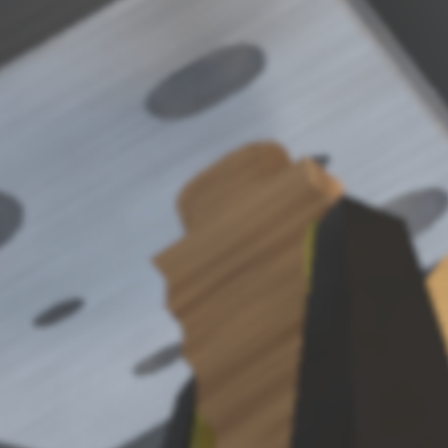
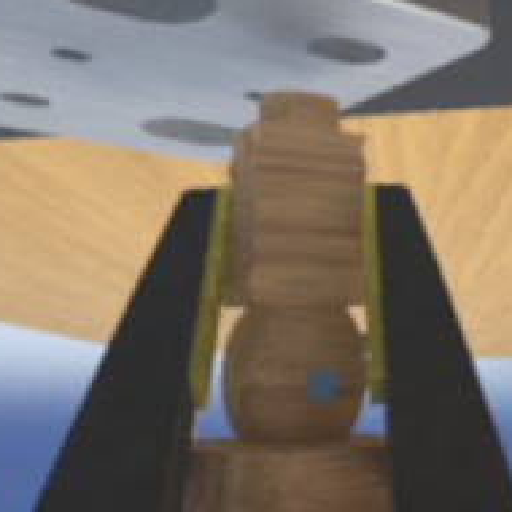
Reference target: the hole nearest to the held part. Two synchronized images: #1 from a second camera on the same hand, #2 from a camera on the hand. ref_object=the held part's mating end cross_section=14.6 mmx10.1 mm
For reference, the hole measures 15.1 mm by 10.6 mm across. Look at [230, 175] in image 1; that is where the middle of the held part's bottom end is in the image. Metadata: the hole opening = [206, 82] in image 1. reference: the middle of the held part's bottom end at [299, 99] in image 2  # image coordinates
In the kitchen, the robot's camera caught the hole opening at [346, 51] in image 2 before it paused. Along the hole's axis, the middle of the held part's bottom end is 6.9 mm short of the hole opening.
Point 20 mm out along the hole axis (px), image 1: [262, 239]
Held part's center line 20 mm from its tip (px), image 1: [295, 335]
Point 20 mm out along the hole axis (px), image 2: [344, 171]
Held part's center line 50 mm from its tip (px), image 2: [293, 460]
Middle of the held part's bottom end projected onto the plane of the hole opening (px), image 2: [301, 61]
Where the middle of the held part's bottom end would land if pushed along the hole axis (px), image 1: [213, 126]
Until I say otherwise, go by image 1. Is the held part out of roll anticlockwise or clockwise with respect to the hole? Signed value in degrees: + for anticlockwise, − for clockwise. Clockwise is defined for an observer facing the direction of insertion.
+3
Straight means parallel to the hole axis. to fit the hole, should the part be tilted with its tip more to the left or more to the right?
right
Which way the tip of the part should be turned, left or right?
It should be turned to the right.
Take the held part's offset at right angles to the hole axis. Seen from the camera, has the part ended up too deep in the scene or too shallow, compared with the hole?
Too deep
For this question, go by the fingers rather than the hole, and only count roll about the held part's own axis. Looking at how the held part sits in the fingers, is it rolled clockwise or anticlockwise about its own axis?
Clockwise
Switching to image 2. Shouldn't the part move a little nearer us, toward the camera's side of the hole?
Yes
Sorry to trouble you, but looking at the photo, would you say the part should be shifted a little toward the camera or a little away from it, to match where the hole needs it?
toward
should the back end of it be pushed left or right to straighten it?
left
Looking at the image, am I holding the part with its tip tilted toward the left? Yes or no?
Yes
